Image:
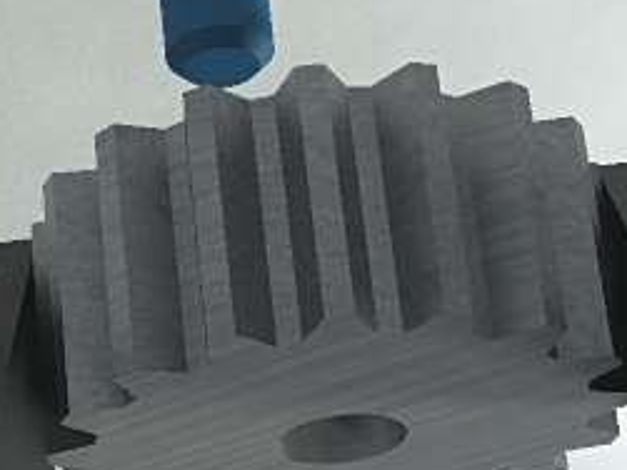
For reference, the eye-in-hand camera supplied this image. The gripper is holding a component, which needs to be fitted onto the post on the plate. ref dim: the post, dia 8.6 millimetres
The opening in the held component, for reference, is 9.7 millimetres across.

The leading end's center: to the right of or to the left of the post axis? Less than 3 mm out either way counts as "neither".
right

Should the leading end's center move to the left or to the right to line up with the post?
left

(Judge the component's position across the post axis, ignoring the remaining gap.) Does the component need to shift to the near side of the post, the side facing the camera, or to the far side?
near

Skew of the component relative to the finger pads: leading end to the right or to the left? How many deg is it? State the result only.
0 degrees
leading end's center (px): [314, 211]
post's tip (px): [221, 68]
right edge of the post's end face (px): [260, 63]
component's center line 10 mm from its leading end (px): [328, 330]
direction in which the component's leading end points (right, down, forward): [-0.09, -0.93, 0.36]
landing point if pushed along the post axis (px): [296, 67]
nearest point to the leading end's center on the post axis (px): [237, 213]
